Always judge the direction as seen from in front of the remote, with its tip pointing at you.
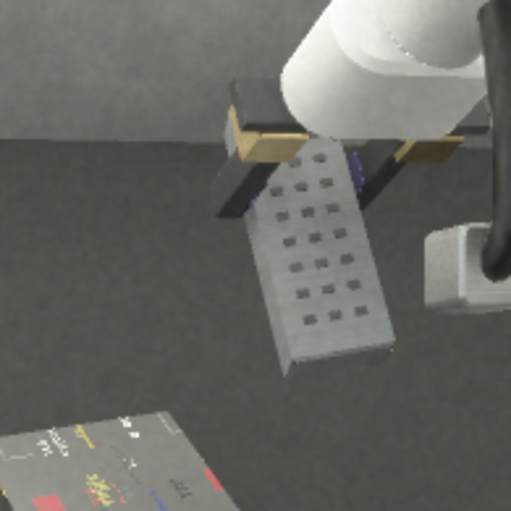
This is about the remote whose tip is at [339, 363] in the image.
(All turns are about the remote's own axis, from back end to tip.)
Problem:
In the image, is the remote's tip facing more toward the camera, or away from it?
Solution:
toward
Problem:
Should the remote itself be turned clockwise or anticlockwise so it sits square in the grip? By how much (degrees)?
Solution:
18° clockwise
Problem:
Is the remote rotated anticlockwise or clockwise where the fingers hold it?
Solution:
anticlockwise
